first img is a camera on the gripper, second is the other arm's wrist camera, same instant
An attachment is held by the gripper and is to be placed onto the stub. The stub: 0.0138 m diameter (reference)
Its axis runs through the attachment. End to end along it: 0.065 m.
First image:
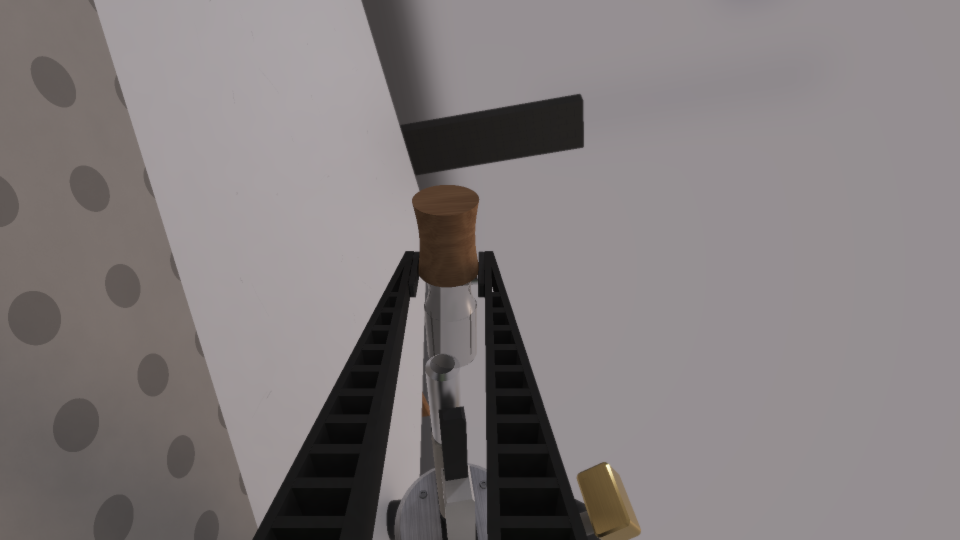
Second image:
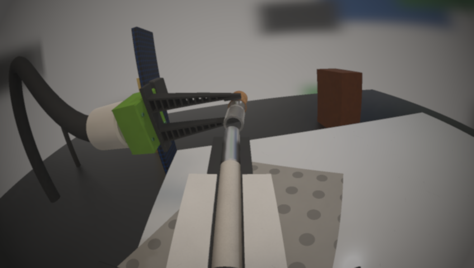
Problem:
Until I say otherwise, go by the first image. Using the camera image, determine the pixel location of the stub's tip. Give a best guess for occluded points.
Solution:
[442, 363]
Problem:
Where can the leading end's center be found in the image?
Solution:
[452, 351]
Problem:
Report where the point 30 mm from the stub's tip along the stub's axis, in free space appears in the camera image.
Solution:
[438, 309]
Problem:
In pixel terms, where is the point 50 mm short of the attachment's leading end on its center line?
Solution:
[447, 241]
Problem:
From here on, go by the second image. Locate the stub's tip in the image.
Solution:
[232, 131]
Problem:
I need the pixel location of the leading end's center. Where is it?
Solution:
[233, 124]
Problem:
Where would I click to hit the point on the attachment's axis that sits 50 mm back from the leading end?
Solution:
[238, 103]
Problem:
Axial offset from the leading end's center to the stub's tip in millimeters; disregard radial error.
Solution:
5 mm
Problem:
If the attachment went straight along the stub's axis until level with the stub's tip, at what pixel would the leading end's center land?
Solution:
[233, 127]
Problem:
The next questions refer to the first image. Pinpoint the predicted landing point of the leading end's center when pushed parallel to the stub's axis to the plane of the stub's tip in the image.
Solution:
[453, 360]
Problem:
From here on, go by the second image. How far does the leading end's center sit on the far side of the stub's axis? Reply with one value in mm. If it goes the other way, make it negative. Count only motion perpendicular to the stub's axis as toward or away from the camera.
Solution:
-4
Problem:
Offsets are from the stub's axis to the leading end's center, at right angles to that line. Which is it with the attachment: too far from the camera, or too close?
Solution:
Too close to the camera, 4 mm.
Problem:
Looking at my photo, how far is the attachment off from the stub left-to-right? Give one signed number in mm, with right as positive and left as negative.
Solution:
+1 mm
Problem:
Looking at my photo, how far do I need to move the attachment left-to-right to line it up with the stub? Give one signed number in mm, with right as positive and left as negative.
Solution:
-1 mm
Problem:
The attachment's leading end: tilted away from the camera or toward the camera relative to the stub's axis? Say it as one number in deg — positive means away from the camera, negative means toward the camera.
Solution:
+1
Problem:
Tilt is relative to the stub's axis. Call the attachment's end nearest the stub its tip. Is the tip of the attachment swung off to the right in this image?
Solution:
No.
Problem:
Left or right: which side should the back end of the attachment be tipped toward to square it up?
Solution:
Left
